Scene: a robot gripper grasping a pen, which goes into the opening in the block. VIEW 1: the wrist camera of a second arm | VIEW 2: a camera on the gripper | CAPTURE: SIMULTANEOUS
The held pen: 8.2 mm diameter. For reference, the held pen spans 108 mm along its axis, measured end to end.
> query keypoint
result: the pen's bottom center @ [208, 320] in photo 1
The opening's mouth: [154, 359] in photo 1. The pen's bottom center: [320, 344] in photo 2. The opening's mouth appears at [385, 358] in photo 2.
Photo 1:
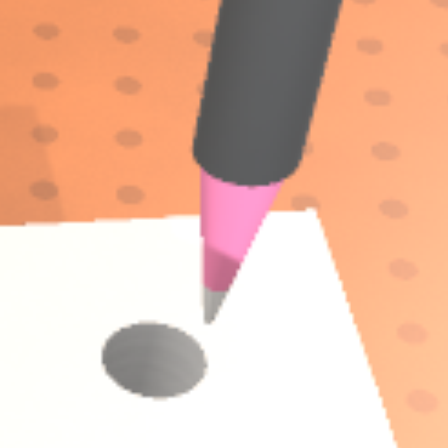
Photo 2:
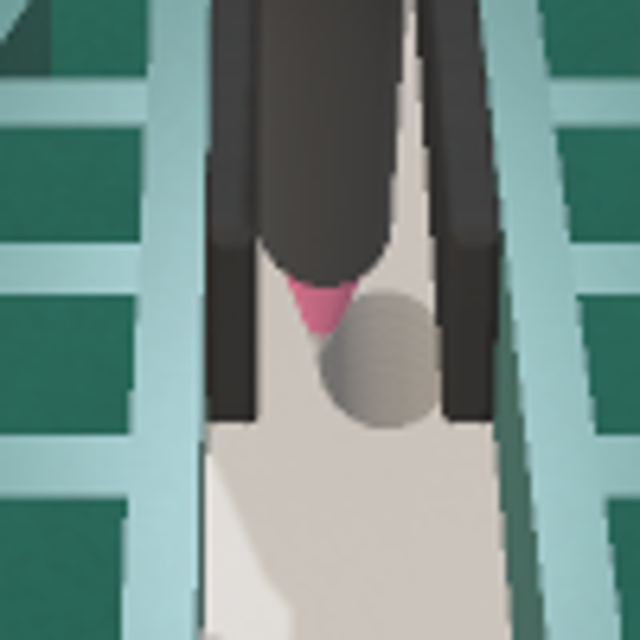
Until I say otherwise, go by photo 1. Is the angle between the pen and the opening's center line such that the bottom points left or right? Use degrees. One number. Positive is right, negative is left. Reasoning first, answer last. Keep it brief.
Bottom at [208, 320]
20 mm back along its center line: [251, 128]
If it were straight, that would be at [260, 129]
The difference has a component of 8.5 px left
At about 13.63 px/mm, that's 8.5 / 13.63 = 0.6 mm
Its tail end leans asin(0.6 / 20) = 2° that way, so its bottom points right
=> 2
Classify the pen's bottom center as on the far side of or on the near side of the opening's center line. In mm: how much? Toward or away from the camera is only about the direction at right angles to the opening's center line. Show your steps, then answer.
Photo 1: bottom at [208, 320], opening at [154, 359]
Photo 2: bottom at [320, 344], opening at [385, 358]
Let g be the gap along the axis, d the offset away from photo 1's camera, and s the offset to the right in photo 1
s ≈ 3.6 mm
In photo 1 it looks 4.1 mm out along the axis: 0.71 g + 0.71 d - 0.01 s = 4.1
In photo 2 it looks 0.7 mm out along the axis: 0.39 g - 0.84 d + 0.37 s = 0.7
Solving: g = 3.5 mm, d = 2.4 mm
=> far side, 2.4 mm
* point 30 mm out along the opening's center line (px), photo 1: [225, 68]
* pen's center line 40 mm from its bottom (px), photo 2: [330, 38]
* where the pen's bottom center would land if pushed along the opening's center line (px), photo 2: [320, 368]
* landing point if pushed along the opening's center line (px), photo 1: [200, 349]
